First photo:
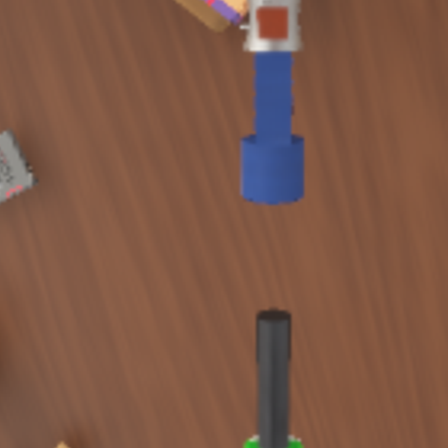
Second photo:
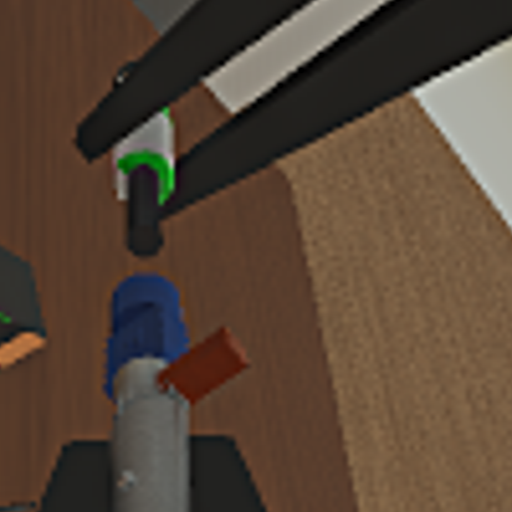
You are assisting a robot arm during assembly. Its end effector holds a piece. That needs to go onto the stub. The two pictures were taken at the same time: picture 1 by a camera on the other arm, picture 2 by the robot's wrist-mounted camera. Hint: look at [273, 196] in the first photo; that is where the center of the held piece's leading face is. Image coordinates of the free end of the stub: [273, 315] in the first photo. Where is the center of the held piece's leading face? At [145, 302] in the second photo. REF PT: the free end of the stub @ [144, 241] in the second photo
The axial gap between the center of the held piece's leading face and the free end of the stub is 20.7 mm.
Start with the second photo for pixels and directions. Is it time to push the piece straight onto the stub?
Yes. It's lined up and straight, so push it straight on.
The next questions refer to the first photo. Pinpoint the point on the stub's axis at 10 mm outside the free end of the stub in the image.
[273, 259]
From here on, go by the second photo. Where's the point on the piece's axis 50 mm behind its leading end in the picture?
[150, 500]
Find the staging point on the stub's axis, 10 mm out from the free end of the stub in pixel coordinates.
[144, 269]
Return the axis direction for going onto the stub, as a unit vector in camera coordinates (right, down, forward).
[-0.04, -0.54, 0.84]
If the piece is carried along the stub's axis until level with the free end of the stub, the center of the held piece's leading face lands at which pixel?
[144, 242]
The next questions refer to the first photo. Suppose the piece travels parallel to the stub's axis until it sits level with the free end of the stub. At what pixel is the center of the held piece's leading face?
[272, 315]
